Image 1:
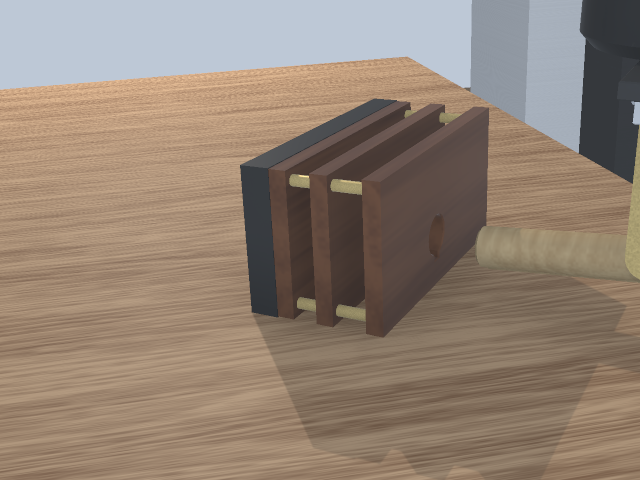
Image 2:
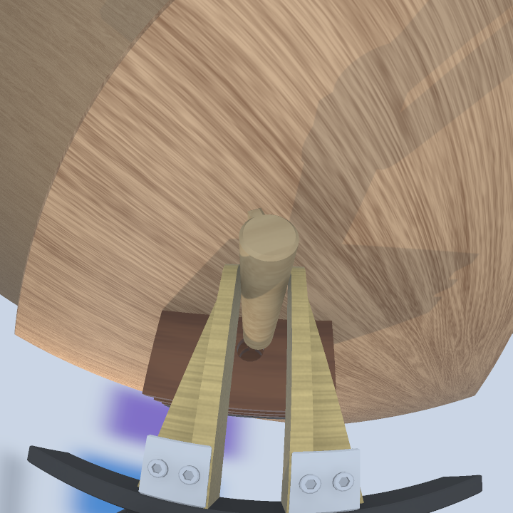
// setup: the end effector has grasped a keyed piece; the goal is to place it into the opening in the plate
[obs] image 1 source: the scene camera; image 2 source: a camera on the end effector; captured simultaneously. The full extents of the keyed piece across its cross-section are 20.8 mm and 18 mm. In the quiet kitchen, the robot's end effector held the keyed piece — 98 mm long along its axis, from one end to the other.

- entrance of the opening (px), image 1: [436, 234]
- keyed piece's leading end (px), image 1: [481, 246]
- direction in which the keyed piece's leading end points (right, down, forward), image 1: [-0.85, -0.07, 0.52]
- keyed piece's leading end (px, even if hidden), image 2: [257, 336]
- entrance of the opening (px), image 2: [250, 348]
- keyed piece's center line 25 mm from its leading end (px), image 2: [259, 322]
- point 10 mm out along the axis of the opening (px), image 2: [249, 343]
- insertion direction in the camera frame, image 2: [0.00, 0.64, 0.77]
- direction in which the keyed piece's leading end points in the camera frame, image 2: [-0.03, 0.57, 0.82]
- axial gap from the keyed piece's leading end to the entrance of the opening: 22.8 mm
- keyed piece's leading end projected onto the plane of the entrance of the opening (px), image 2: [257, 348]
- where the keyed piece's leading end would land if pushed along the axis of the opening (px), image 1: [432, 239]
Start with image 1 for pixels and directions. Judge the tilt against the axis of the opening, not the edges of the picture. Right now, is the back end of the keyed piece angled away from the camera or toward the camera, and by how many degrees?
Toward the camera, 4.0 degrees
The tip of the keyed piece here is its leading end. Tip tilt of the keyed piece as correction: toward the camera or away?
As correction, the tip should be tilted 4.0° toward the camera.
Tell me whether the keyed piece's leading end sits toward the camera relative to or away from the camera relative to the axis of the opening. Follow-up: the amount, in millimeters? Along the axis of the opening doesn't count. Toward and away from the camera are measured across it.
4.8 mm toward
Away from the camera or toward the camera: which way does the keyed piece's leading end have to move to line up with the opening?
away
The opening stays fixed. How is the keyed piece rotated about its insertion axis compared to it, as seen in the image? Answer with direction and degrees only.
counterclockwise 26.0 degrees
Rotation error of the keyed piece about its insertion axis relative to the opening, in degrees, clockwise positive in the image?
-26.0
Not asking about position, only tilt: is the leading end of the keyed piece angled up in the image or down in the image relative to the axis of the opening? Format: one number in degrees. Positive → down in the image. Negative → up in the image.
+3.5
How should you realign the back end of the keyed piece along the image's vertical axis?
Tilt it down
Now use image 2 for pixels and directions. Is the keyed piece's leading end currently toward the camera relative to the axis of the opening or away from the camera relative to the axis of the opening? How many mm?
0.3 mm toward
